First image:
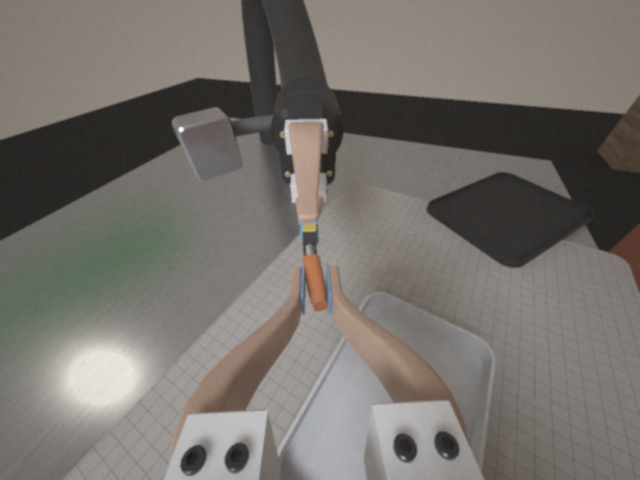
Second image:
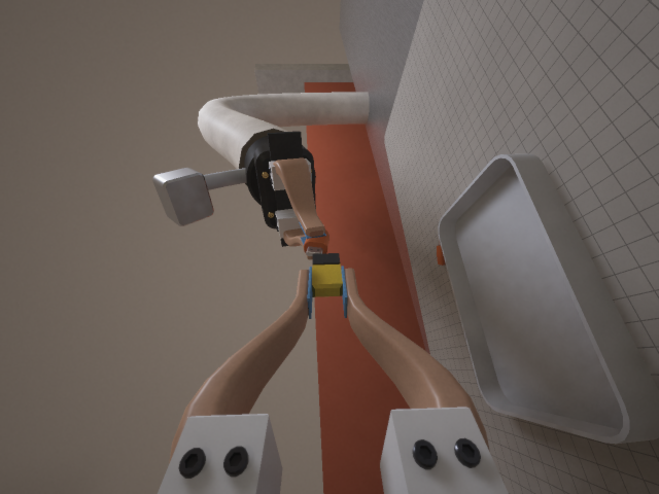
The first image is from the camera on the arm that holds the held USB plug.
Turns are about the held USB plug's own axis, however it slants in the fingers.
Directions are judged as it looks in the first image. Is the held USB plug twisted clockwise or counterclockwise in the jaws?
Counterclockwise
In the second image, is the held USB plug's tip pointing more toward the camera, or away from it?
Toward
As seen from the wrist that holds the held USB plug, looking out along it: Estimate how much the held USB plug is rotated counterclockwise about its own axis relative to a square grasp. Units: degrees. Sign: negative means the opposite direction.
5.5
